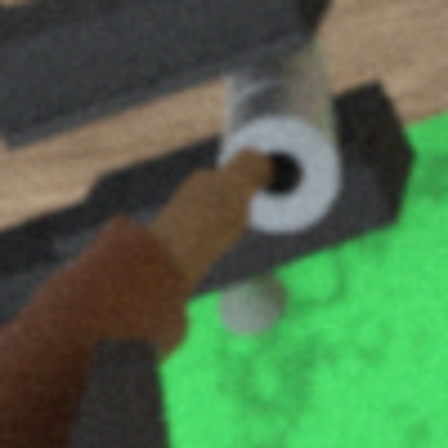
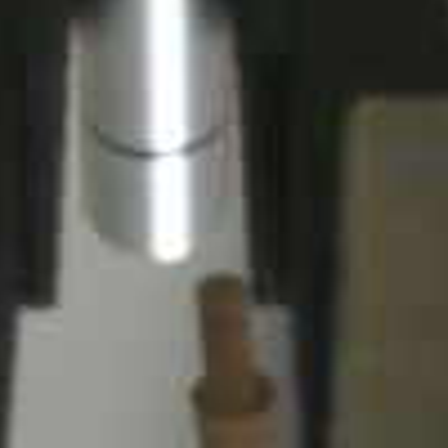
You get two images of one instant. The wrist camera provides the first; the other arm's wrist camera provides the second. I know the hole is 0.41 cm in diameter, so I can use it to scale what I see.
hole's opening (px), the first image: (279, 174)
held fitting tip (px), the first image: (250, 167)
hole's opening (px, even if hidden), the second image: (156, 195)
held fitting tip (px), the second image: (220, 286)
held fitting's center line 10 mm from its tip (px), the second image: (235, 417)
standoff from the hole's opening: 8.3 mm
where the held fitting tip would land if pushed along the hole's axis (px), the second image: (220, 201)
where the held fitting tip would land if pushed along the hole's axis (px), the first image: (251, 132)
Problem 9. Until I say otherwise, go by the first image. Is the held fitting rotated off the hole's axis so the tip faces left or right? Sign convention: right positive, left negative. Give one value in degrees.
19.1
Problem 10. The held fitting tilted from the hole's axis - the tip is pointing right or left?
right
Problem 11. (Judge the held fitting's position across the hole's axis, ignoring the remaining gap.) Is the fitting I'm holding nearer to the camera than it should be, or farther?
It's nearer than it should be.
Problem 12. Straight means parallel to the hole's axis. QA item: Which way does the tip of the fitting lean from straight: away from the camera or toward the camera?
The tip leans 2.6° toward the camera.
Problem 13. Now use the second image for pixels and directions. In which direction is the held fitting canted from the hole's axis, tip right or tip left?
left
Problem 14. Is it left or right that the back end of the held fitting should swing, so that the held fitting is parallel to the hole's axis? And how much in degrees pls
5.7° left
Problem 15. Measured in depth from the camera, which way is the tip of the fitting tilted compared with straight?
Away from the camera
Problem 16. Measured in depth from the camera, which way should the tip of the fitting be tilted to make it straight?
Toward the camera
